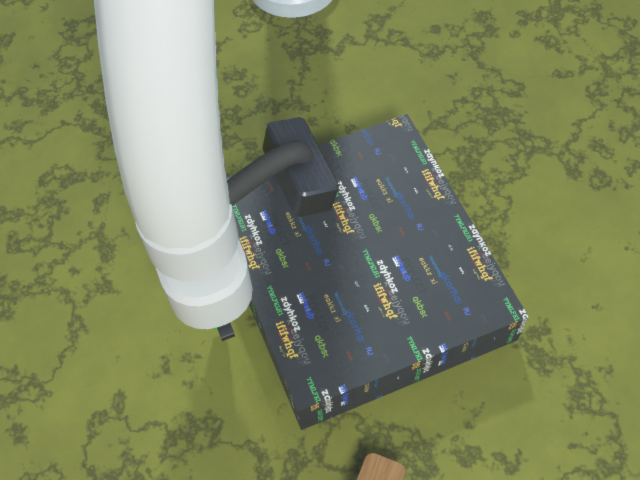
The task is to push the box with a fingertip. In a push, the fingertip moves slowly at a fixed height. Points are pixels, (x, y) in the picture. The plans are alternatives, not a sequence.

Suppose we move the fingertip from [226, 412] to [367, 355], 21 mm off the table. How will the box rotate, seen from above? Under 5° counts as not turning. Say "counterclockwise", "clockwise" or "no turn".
counterclockwise

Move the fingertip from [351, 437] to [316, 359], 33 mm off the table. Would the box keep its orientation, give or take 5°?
No.

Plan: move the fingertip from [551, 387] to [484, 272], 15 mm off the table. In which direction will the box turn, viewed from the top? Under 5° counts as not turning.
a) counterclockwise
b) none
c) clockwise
a
